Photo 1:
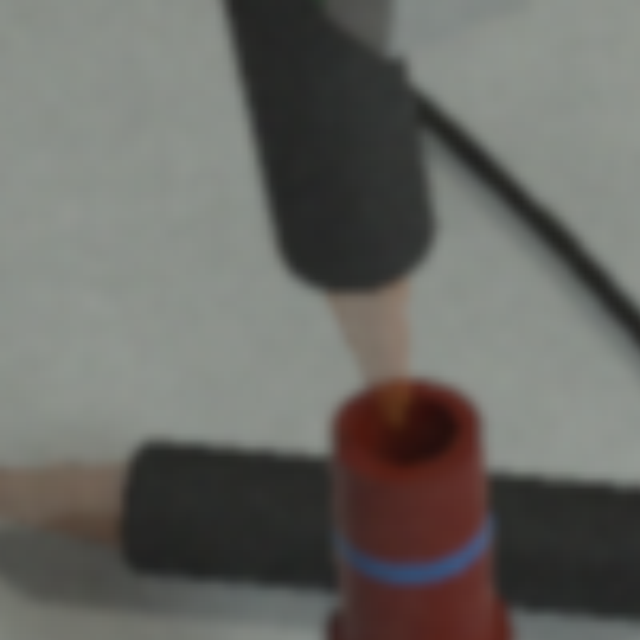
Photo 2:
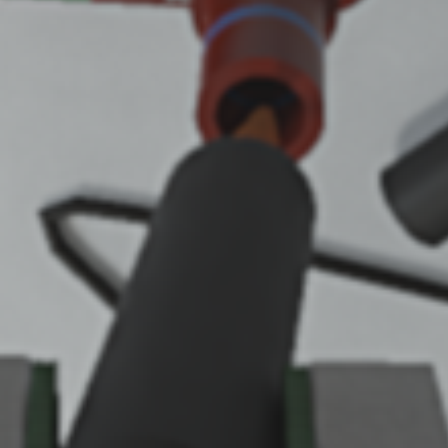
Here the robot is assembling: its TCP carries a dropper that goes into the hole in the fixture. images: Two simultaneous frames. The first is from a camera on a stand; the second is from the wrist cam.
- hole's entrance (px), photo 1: (406, 429)
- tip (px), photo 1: (394, 419)
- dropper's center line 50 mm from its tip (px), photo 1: (321, 61)
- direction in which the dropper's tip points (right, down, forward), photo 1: [0.04, 0.58, 0.81]
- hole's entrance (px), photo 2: (260, 116)
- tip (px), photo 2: (264, 115)
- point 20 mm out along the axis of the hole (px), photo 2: (255, 213)
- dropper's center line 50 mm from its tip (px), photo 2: (209, 316)
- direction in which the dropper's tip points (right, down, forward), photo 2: [0.16, -0.30, 0.94]
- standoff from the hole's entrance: 1.6 mm
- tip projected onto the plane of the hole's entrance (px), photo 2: (264, 108)
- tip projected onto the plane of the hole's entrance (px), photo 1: (394, 431)
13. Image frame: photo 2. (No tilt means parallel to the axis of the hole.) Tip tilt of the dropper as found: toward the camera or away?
As found, the tip is tilted 9° away from the camera.
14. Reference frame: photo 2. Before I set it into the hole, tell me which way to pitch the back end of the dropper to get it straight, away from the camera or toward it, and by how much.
Away from the camera by 9°
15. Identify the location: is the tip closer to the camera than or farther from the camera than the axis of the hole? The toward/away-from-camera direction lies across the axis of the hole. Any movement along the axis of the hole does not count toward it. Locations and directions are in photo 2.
closer
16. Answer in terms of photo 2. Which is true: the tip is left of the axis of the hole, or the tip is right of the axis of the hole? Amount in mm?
right, 0.5 mm
